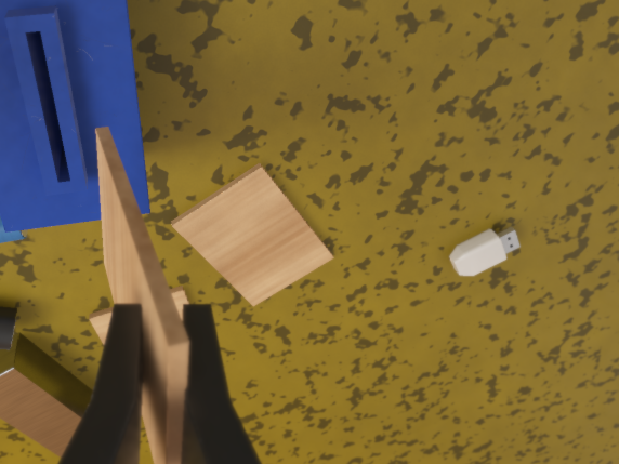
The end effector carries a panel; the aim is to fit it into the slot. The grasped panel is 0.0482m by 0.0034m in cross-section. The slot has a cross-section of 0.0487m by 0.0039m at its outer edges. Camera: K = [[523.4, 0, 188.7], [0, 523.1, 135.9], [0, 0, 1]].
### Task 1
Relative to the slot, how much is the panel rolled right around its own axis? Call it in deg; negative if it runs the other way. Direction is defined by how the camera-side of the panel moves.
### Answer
+5

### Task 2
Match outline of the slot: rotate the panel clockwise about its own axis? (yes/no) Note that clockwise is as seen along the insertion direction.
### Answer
No

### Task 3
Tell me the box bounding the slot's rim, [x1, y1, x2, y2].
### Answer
[25, 31, 70, 182]

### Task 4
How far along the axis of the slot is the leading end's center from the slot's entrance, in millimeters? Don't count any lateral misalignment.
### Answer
14.2 mm

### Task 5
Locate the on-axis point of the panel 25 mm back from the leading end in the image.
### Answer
(123, 257)

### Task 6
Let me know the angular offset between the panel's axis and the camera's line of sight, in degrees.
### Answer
37°

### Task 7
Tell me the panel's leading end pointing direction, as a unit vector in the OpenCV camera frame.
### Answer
[-0.30, -0.49, 0.82]

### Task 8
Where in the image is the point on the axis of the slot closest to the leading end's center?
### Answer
(45, 137)

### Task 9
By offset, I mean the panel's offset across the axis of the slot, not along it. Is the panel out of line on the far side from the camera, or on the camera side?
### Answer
On the far side from the camera, 19.6 mm.

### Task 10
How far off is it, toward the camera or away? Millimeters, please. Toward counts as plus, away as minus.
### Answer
-19.6 mm

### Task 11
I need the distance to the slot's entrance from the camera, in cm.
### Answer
15.7 cm

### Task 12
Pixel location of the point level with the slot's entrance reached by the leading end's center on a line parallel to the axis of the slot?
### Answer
(105, 172)

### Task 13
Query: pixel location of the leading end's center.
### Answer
(105, 199)

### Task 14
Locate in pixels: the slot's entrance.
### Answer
(49, 112)

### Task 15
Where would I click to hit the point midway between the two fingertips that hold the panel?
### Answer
(162, 342)

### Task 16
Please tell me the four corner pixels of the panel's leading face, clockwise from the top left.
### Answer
(95, 127), (108, 126), (114, 260), (103, 262)

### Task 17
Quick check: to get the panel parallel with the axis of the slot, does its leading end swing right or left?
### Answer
Right
